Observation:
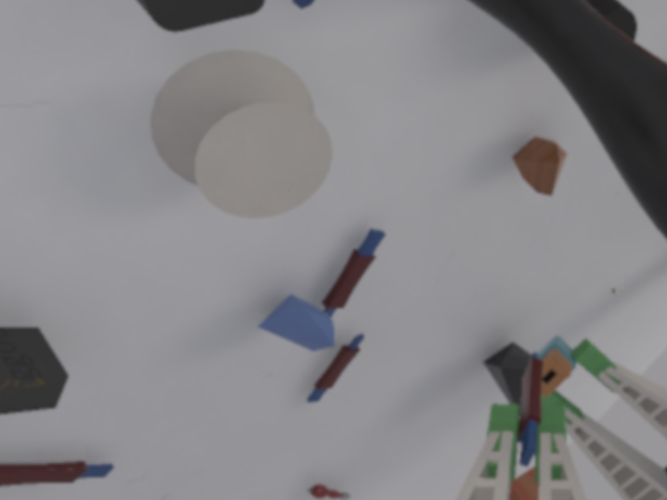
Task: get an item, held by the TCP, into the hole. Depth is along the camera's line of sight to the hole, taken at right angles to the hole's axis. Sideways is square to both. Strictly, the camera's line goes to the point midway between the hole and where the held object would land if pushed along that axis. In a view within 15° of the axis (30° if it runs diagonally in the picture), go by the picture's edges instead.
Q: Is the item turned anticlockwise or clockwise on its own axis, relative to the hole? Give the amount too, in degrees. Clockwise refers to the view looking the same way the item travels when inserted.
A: Can't tell exactly from this view: probably between 13 degrees anticlockwise and 49 degrees anticlockwise. I'd look again from closer, or from another side.

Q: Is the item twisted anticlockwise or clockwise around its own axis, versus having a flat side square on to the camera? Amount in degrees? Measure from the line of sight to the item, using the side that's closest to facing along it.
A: Hard to tell from this view: probably between 29 degrees clockwise and 7 degrees anticlockwise. I'd look again from closer, or from another side.
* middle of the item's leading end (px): (533, 354)

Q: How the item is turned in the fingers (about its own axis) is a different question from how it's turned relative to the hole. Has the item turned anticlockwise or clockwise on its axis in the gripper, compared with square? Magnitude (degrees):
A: Hard to tell from this view: probably between 24 degrees clockwise and 12 degrees anticlockwise. A closer look or another angle would help.
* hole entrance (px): (549, 376)

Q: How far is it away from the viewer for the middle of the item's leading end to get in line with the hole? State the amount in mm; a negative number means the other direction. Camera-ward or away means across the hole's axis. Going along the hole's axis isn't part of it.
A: +9

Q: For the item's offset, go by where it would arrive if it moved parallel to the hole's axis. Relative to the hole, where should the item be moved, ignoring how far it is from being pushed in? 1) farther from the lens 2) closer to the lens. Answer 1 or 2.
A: 1
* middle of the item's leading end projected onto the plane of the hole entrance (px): (536, 348)

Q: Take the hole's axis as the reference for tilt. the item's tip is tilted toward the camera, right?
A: yes

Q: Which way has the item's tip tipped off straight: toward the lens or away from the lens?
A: Toward the lens, by 14°.

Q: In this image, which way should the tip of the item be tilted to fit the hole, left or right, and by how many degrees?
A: Right, 10 degrees

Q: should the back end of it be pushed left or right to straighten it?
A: left

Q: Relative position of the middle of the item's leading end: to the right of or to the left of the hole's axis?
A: left

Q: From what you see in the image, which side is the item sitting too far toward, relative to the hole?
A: The left
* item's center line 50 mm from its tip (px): (528, 439)
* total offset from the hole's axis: 13 mm
